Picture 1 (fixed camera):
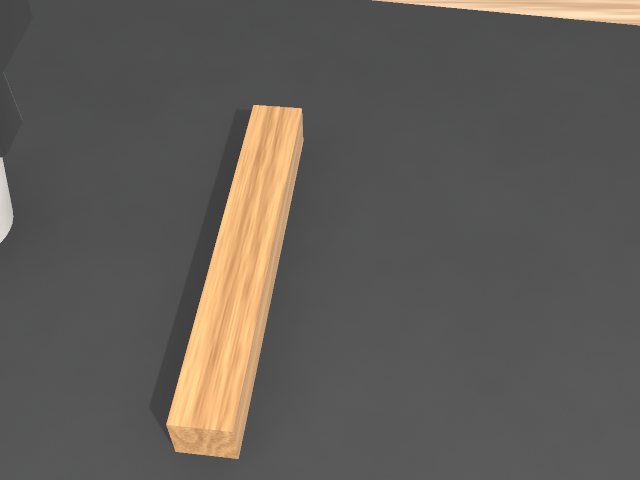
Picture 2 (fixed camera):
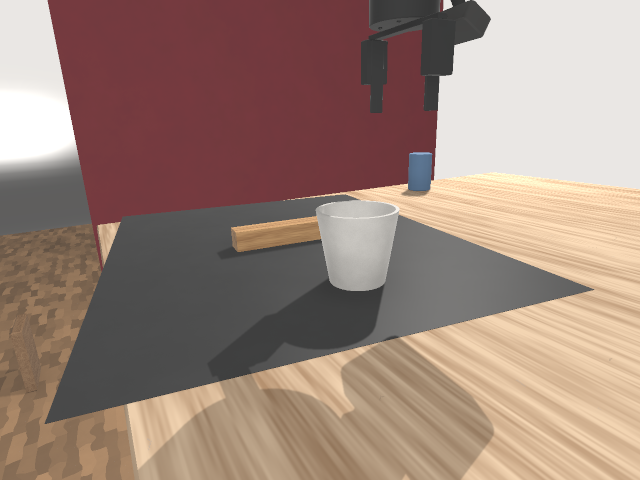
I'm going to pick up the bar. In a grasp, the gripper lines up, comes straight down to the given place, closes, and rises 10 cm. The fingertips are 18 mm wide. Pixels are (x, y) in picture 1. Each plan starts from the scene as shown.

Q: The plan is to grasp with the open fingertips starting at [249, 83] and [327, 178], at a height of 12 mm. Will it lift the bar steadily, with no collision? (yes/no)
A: no

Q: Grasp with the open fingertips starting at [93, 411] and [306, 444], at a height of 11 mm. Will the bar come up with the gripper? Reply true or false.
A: true

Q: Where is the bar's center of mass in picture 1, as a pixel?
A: [247, 257]

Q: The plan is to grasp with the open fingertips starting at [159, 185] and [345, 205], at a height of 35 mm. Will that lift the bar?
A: No.

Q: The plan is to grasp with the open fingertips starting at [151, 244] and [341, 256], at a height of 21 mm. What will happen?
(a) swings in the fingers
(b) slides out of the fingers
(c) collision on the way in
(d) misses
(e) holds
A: e

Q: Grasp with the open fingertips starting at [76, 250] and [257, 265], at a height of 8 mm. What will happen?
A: A finger hits the bar on the way in.

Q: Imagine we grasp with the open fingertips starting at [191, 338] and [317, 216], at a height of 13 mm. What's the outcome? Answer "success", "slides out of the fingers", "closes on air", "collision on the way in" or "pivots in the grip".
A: collision on the way in

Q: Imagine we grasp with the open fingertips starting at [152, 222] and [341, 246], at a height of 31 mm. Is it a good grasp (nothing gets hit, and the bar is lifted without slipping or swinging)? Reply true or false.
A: false

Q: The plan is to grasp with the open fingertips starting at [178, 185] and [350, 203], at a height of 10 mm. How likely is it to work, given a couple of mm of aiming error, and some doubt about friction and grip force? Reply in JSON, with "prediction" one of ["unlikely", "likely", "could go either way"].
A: {"prediction": "likely"}
